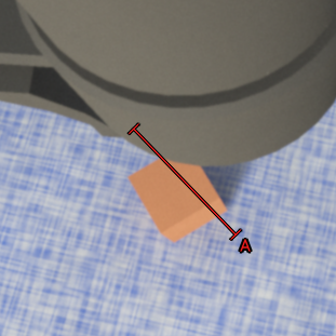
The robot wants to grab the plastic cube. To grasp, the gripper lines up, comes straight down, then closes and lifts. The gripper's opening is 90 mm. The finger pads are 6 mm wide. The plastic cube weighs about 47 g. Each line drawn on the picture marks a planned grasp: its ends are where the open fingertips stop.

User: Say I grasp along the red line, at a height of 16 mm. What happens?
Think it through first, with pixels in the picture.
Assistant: Open fingertips: (133, 128) and (235, 234)
Way in: clear.
The fingers overlap it by 21 mm from their tips.
Width at the pads: 38 mm
Once gripped, the pads press on it about 5° from head-on.
Weight: about 47 g
Center of mass: (179, 194), 7 mm horizontally from the middle of where it's gripped
The pads can hold that.
Answer: It's held firmly, and lifts cleanly.
